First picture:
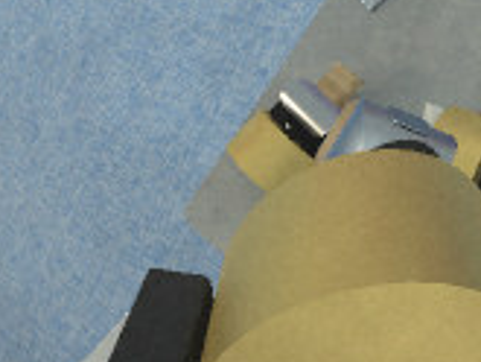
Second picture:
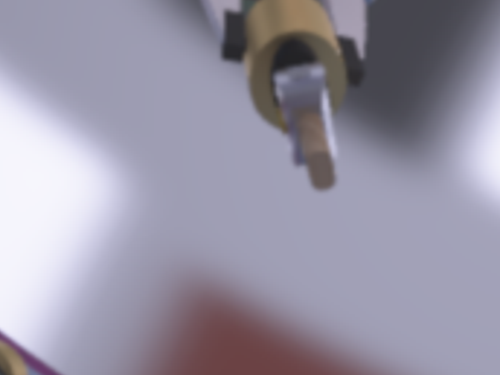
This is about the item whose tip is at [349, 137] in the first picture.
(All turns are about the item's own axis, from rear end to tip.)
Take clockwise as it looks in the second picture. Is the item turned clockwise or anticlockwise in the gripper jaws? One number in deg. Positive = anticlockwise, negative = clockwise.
+26
